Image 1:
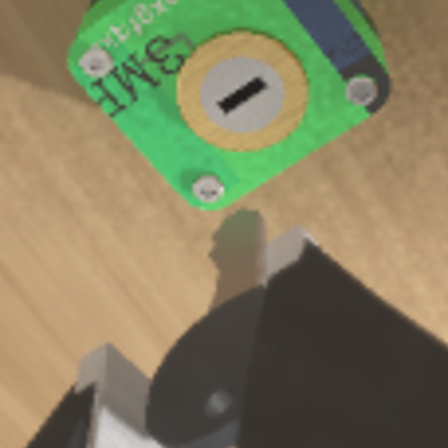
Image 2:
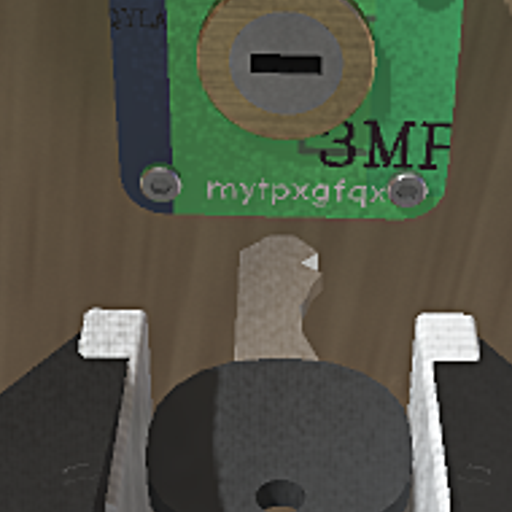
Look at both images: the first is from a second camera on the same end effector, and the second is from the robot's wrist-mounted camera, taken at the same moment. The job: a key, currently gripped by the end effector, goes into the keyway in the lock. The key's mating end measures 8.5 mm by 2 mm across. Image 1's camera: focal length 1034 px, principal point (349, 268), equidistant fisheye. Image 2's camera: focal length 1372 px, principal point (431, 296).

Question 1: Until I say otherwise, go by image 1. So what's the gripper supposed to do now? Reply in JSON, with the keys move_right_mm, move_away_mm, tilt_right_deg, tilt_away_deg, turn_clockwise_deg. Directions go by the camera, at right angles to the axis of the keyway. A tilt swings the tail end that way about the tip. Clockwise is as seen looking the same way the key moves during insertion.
{"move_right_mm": 0.0, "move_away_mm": 0.2, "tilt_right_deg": 0, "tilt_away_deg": 0, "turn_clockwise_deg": 0}
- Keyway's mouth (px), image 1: (242, 95)
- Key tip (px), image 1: (236, 218)
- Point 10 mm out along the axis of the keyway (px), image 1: (241, 120)
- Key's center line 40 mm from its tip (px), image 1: (228, 417)
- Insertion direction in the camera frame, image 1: [-0.07, -0.57, 0.82]
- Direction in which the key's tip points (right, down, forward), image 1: [-0.07, -0.57, 0.82]
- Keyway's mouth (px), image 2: (286, 64)
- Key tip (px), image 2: (282, 243)
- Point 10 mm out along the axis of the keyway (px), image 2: (285, 101)
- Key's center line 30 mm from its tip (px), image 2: (280, 438)
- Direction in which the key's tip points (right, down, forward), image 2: [-0.08, -0.59, 0.80]
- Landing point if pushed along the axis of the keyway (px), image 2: (285, 65)
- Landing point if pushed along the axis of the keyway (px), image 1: (242, 93)
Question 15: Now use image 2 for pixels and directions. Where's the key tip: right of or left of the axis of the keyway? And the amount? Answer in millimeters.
Left, 0.1 mm
